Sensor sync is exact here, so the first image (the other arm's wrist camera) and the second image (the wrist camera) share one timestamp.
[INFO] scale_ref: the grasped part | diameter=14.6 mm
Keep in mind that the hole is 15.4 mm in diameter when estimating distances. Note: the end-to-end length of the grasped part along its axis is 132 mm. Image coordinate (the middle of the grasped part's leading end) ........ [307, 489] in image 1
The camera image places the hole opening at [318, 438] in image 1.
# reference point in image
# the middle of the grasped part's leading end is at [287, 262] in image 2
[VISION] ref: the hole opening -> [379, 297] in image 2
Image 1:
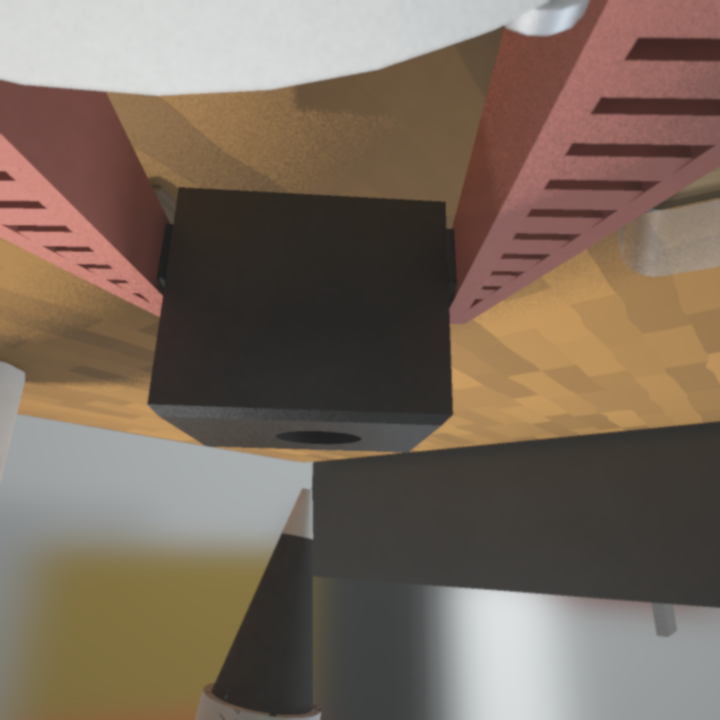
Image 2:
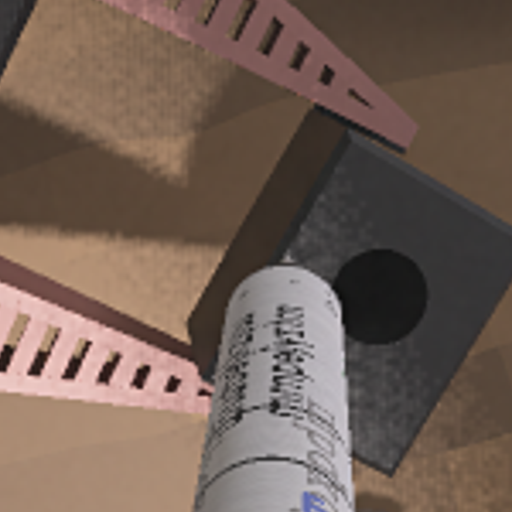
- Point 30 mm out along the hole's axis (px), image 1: [310, 623]
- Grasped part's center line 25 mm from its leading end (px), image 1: [263, 693]
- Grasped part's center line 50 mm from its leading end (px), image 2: [280, 395]
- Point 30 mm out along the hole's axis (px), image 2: [424, 346]
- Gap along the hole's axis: 9.9 mm
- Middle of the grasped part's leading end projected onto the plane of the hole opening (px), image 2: [278, 249]
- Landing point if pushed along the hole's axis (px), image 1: [310, 419]
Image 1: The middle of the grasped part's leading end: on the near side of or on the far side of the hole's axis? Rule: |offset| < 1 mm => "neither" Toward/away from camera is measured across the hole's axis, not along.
Near side
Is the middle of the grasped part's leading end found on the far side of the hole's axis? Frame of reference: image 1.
No
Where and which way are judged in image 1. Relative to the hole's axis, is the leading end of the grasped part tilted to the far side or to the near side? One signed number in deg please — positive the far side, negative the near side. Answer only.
4
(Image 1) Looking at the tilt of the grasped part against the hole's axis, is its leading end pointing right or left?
Right
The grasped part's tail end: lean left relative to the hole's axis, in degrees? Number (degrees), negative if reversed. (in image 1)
9
